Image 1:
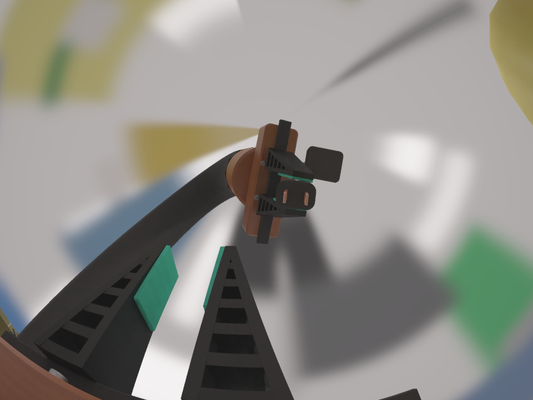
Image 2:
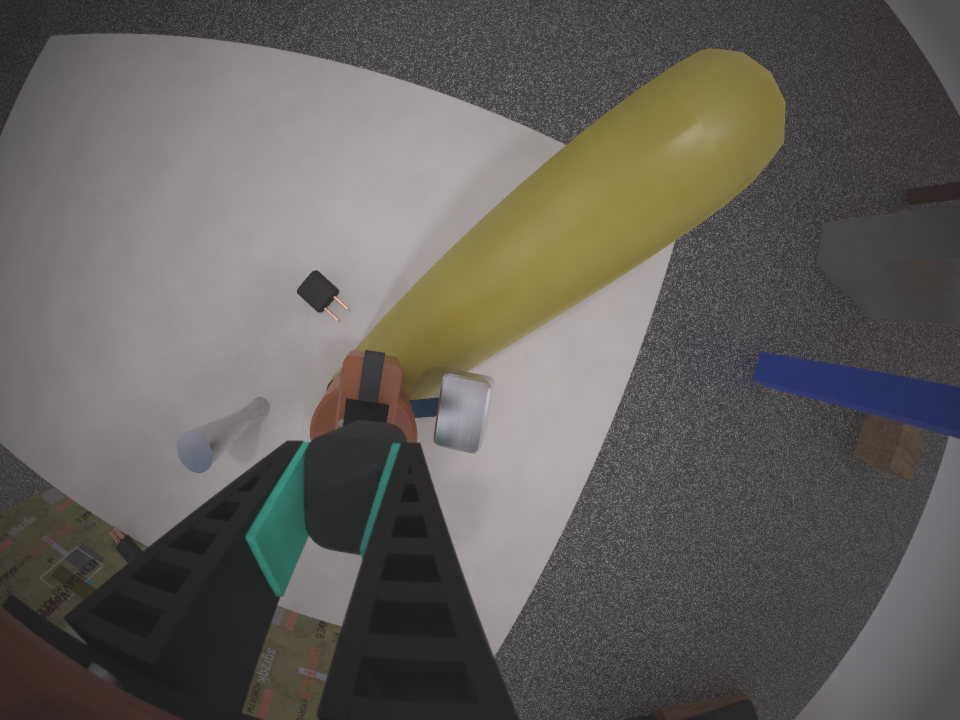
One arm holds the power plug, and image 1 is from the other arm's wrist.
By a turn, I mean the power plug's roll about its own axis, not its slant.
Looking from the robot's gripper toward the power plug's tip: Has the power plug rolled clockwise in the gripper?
yes
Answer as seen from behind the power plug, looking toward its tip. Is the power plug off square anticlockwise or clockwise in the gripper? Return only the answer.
clockwise
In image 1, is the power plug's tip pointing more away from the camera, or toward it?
toward
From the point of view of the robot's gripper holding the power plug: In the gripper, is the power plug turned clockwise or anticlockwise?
clockwise
